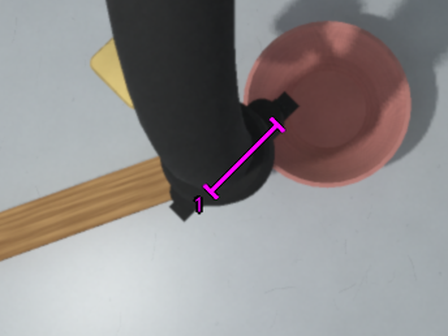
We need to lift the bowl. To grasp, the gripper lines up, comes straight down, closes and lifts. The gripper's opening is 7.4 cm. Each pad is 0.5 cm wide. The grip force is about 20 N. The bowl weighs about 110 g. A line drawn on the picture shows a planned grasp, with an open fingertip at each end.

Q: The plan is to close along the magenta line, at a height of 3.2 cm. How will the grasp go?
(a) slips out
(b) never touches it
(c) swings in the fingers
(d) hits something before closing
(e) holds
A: c
